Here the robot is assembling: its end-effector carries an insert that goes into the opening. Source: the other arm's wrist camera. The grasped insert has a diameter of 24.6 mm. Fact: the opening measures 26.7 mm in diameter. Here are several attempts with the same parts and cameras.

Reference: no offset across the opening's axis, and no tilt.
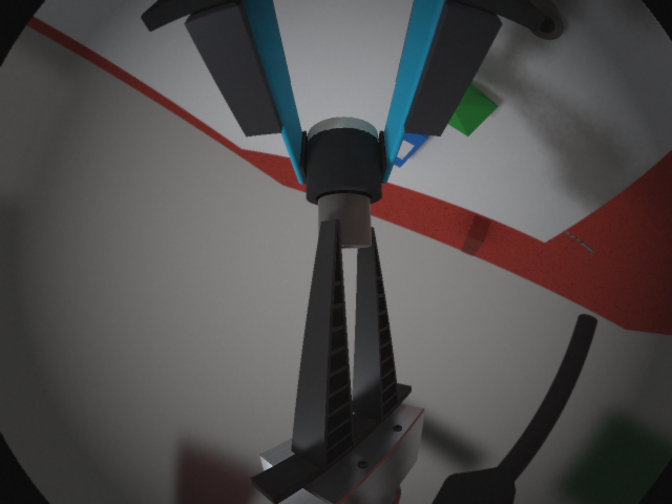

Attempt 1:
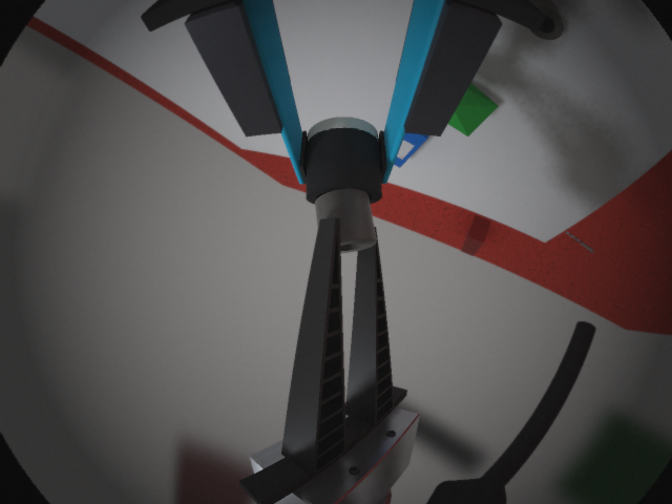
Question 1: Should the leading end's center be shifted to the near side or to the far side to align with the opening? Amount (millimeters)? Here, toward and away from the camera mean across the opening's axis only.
Far side, 4.3 mm

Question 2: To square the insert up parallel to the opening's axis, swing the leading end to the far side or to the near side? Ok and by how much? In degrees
Near side, 8°

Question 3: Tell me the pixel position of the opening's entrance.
(344, 198)

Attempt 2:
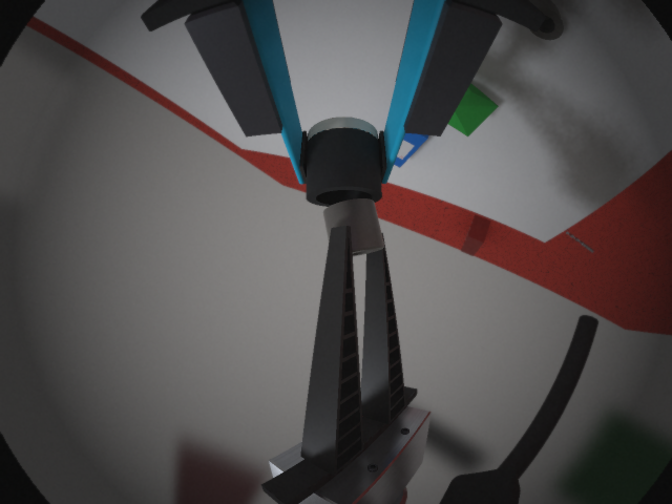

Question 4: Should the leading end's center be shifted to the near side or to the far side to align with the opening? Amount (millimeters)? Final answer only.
Near side, 0.1 mm

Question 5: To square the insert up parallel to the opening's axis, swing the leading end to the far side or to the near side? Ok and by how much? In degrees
Near side, 3°

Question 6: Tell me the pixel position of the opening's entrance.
(344, 198)

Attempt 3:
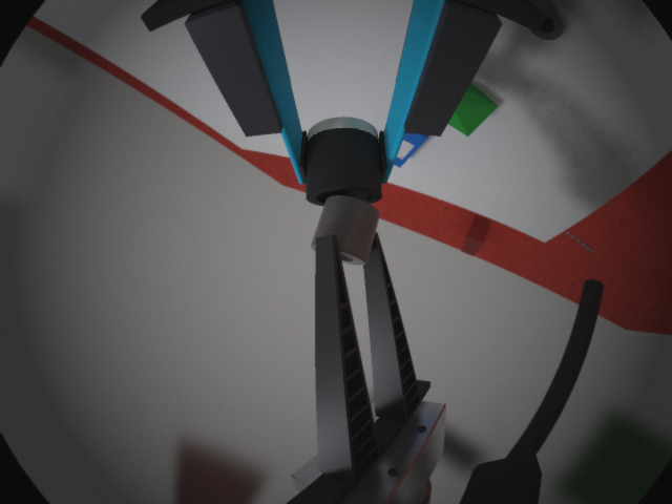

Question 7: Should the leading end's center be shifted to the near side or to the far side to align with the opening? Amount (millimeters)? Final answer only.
Far side, 7.1 mm

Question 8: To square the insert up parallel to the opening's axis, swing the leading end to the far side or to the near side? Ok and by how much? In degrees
Near side, 10°

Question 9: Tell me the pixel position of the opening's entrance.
(344, 198)

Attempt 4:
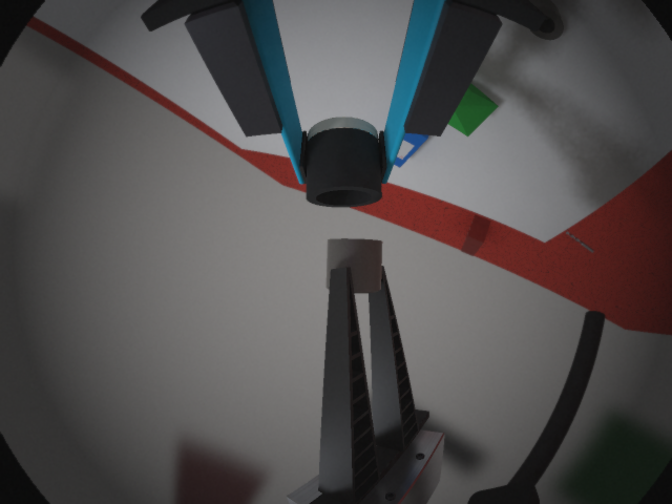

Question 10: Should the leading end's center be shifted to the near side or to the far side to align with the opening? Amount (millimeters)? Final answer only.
Far side, 3.5 mm

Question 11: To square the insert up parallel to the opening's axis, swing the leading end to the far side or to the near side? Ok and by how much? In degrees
Far side, 2°

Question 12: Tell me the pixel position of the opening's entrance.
(344, 198)

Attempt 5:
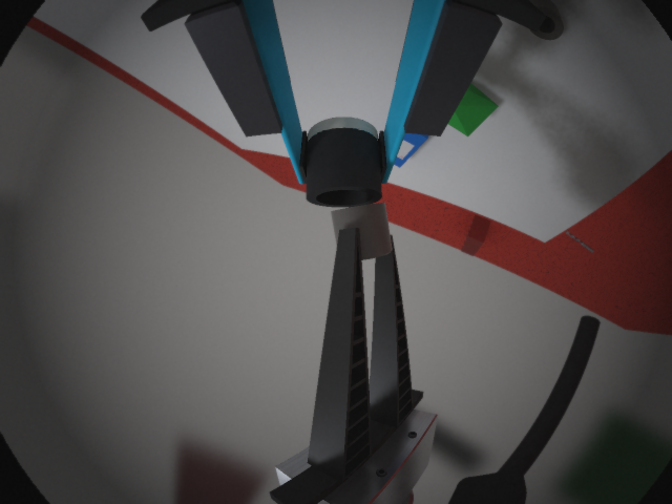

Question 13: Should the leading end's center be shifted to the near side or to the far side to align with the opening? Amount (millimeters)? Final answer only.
Far side, 5.7 mm

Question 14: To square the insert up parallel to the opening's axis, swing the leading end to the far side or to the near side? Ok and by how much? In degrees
Far side, 12°

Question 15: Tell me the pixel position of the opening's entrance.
(344, 198)
